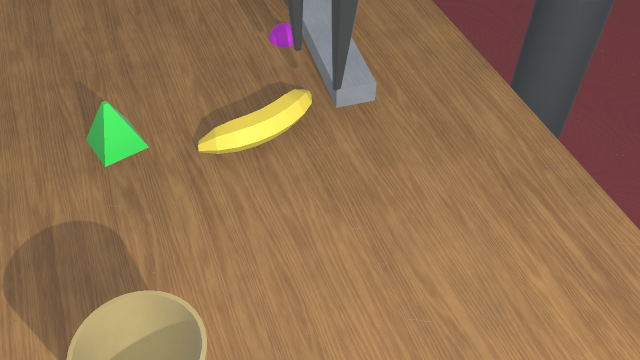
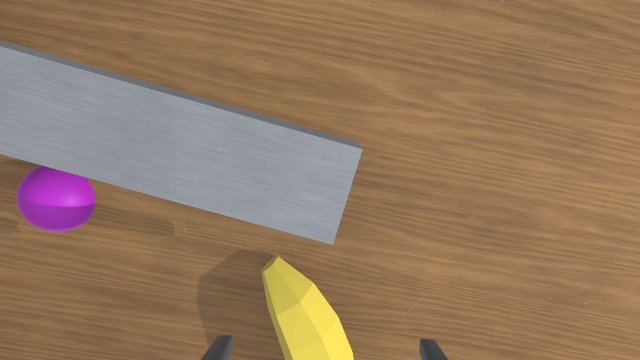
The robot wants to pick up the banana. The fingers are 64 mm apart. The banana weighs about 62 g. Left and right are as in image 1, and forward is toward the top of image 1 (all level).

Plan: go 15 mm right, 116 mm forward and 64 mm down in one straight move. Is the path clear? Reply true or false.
false
